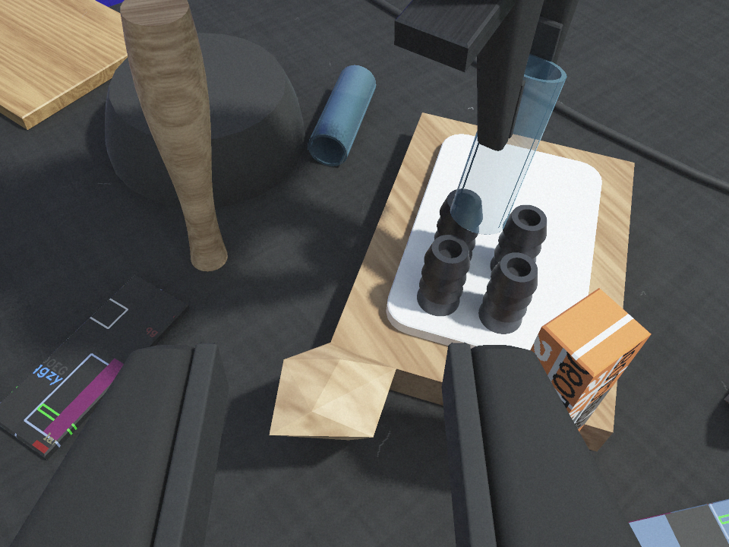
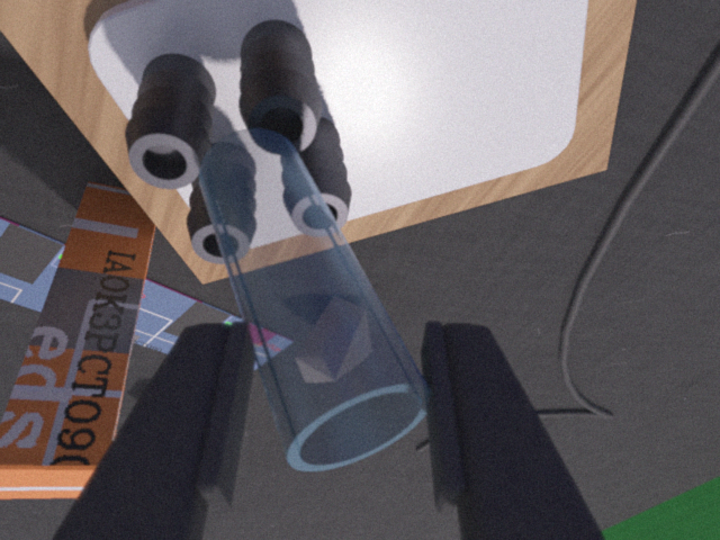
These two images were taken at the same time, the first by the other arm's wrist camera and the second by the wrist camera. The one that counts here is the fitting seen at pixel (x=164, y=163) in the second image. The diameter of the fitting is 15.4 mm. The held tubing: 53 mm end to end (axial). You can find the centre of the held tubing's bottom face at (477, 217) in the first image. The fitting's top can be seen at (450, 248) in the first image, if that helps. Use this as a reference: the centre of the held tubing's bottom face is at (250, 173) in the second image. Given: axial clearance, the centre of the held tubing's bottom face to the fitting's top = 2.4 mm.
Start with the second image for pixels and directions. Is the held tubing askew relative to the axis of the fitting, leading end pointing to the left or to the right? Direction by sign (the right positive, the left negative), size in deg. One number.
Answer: -14.0
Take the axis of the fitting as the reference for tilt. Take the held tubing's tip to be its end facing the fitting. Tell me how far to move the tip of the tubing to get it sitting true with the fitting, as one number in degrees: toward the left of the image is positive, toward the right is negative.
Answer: -14.0°
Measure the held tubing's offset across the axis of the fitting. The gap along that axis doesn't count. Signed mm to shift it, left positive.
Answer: 15.1 mm
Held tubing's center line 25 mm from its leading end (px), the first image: (501, 153)
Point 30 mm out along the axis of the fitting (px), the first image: (466, 182)
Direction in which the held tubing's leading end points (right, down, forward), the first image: [-0.19, 0.74, 0.64]
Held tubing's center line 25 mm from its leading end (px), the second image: (291, 266)
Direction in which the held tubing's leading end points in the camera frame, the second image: [-0.39, -0.70, 0.60]
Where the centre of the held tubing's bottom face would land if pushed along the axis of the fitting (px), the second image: (250, 165)
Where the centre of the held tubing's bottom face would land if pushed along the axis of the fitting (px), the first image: (475, 222)
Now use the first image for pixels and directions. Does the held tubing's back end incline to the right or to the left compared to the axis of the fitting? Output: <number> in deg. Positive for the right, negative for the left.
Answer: 4.8
